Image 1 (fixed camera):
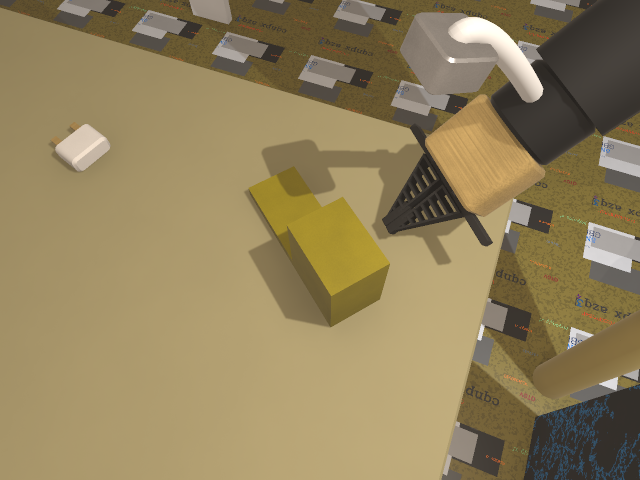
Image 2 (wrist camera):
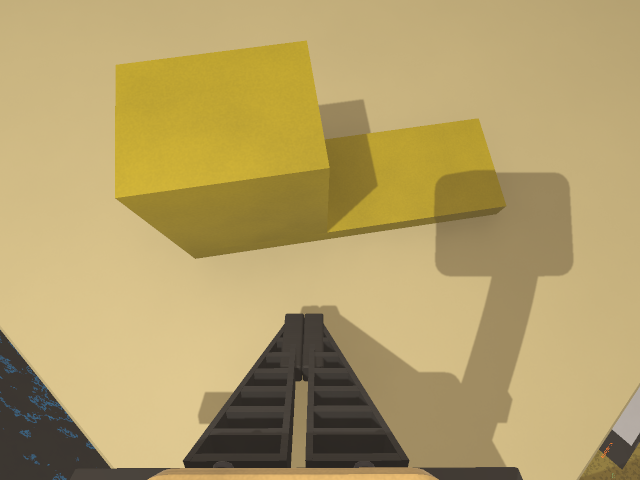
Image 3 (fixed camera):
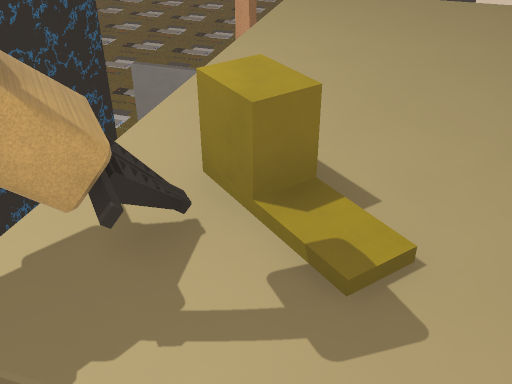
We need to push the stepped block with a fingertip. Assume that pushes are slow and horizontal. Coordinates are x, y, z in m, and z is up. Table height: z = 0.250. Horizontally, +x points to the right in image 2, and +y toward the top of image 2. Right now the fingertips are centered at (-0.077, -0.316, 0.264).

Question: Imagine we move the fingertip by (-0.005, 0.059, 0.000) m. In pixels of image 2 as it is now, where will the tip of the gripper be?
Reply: (295, 186)

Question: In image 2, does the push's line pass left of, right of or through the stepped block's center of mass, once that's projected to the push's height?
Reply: Right of it

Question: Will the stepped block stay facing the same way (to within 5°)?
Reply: No

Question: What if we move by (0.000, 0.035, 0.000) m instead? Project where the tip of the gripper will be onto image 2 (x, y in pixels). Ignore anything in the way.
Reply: (305, 238)

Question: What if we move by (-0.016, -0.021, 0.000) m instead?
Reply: (263, 375)

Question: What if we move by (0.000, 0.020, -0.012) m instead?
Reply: (306, 276)

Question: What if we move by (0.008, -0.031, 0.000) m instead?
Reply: (325, 401)
